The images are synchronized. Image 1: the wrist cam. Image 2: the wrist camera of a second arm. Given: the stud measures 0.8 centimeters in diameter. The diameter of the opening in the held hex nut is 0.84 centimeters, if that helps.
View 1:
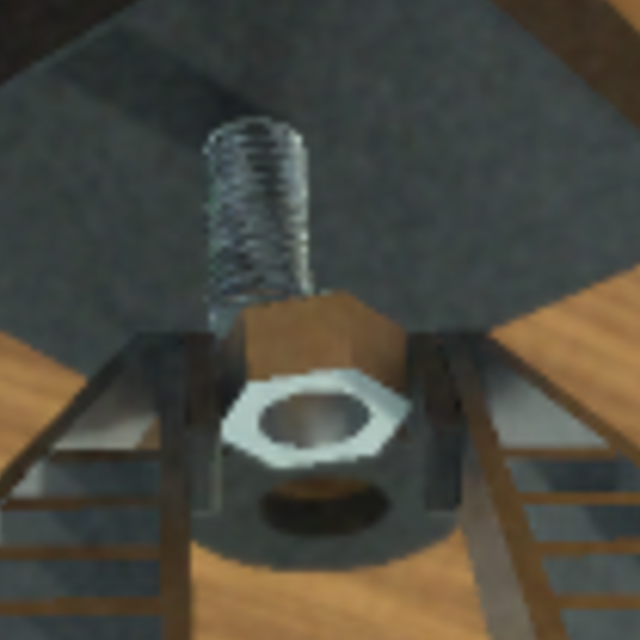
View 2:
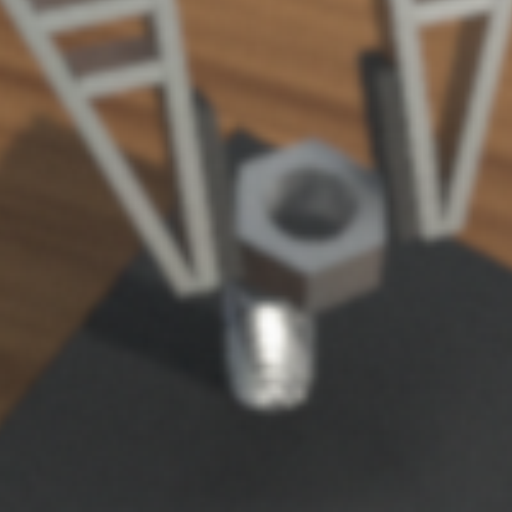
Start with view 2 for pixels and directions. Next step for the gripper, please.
Shift the held hex nut 3.1 mm left and 1.3 mm closer to the camera. Then guide it straight on.
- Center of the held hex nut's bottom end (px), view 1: (306, 341)
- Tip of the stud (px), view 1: (260, 324)
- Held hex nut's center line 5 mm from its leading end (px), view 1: (312, 398)
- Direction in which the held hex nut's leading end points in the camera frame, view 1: [-0.05, -0.86, 0.51]
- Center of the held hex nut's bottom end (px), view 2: (306, 249)
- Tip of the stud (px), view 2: (270, 271)
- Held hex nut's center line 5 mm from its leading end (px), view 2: (309, 216)
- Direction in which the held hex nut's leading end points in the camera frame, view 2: [-0.02, 0.67, 0.74]
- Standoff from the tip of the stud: 1.8 mm
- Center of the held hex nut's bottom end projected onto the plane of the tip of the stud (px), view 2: (306, 261)
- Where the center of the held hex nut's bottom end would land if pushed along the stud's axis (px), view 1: (305, 322)
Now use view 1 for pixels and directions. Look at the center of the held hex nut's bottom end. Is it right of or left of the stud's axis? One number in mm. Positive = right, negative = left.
3.4
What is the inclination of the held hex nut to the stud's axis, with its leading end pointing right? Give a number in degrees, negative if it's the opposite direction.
-2
